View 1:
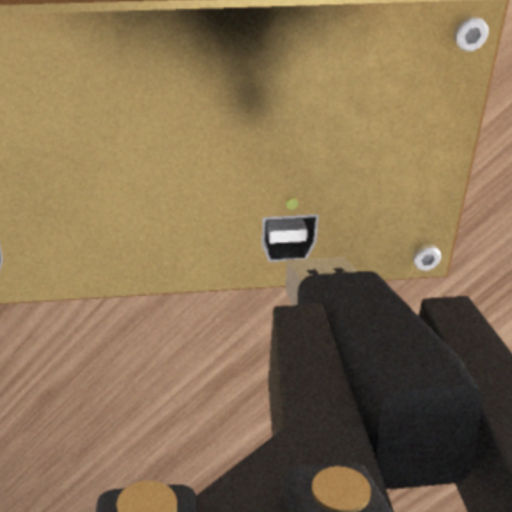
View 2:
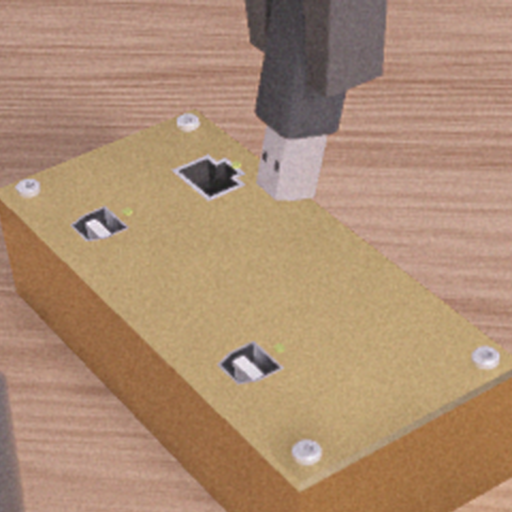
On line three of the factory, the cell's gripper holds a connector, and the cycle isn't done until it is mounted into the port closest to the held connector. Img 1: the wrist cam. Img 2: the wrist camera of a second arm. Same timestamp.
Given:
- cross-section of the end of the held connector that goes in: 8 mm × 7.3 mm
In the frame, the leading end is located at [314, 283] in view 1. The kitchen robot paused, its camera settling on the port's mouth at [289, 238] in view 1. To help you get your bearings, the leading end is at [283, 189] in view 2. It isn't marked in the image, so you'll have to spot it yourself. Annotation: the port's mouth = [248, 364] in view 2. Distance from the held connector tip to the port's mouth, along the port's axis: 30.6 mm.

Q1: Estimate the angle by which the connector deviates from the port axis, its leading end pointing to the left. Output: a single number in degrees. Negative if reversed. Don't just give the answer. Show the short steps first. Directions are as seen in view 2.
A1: Leading end at [283, 189]
20 mm back along its center line: [304, 77]
If it were straight, that would be at [276, 82]
The difference has a component of 29.3 px to the right
At about 6.31 px/mm, that's 29.3 / 6.31 = 4.6 mm
Its back end leans asin(4.6 / 20) = 13° that way, so its leading end points to the left
Final answer: 13
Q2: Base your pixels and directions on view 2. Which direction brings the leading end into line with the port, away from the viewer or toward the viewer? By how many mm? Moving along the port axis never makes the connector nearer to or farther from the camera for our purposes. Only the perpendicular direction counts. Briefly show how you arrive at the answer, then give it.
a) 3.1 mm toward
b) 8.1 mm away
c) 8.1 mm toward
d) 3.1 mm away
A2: View 2: leading end at [283, 189], port at [248, 364]
View 1: leading end at [314, 283], port at [289, 238]
Let g be the gap along the axis, d the offset away from view 2's camera, and s the offset to the right in view 2
s ≈ 8.4 mm
In view 2 it looks 28.5 mm out along the axis: 0.76 g + 0.65 d - 0.01 s = 28.5
In view 1 it looks 6.8 mm out along the axis: 0.54 g - 0.65 d - 0.53 s = 6.8
Solving: g = 30.6 mm, d = 8.1 mm
Final answer: c
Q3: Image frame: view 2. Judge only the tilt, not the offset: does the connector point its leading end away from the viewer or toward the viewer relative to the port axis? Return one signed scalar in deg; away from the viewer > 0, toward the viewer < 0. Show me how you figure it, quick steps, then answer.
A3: If it were straight, the connector would be seen about 56° from end-on
It's seen about 63° from end-on
Its back end leans 63 - 56 = 7° away from the viewer, so its leading end points toward the viewer
Final answer: -7
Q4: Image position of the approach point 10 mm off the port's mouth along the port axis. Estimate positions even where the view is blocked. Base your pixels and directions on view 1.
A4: [300, 270]
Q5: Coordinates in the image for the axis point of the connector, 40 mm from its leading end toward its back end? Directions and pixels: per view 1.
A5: [416, 423]
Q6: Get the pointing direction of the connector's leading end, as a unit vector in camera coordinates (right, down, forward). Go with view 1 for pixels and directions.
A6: [-0.14, -0.45, 0.88]
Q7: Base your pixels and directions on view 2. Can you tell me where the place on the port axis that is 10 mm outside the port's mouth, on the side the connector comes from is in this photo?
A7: [244, 320]
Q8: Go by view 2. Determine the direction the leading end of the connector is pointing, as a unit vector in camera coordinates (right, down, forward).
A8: [-0.18, 0.76, 0.62]
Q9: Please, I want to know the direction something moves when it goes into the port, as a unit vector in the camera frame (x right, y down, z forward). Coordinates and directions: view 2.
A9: [0.04, 0.69, 0.72]
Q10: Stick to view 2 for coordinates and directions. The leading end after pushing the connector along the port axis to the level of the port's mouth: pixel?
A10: [292, 331]
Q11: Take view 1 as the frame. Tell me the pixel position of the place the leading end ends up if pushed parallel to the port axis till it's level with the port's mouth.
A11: [277, 178]
